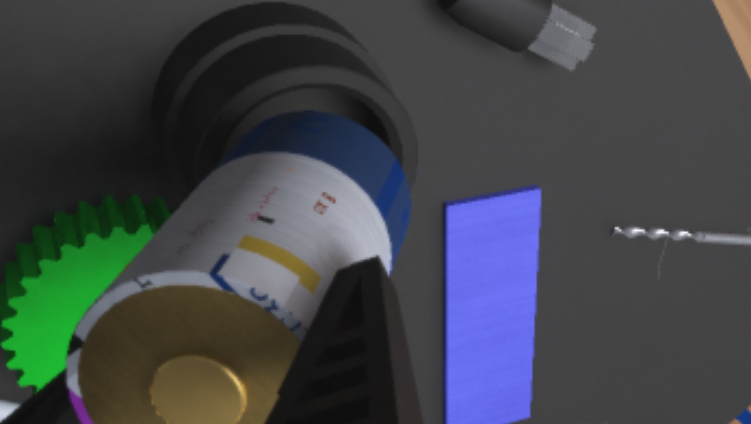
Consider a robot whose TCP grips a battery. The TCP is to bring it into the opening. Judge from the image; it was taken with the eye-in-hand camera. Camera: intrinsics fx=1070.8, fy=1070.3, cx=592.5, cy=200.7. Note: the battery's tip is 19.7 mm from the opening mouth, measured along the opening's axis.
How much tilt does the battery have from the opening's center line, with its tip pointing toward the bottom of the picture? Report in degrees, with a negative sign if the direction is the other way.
+8
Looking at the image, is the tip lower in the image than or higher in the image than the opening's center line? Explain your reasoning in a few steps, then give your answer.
Tip at (317, 199), opening at (311, 172)
Gap along the axis ≈ 19.7 mm
Pushed straight in, it lands at (288, 152)
Its miss has a component of 24.7 px toward the top of the picture
Scale that way ≈ 4.65 px/mm
Offset = 24.7 / 4.65 = 5.3 mm
So: Higher
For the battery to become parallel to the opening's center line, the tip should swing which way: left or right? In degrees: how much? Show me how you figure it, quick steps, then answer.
Tip at (317, 199)
50 mm back along its center line: (228, 345)
If it were straight, that would be at (418, 358)
The difference has a component of 177.9 px left
At about 7.52 px/mm, that's 177.9 / 7.52 = 23.7 mm
Its rear end leans asin(23.7 / 50) = 28° that way, so its tip points right
So: Left, 28 degrees
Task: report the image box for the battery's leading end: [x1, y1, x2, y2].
[223, 110, 411, 282]
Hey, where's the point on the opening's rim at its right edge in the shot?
(394, 153)
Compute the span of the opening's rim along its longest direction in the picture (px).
178 px
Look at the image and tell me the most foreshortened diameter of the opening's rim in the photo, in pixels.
151 px
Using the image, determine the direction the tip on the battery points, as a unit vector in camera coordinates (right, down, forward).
[0.00, -0.39, 0.92]
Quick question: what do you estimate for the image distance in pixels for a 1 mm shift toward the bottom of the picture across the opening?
4.6
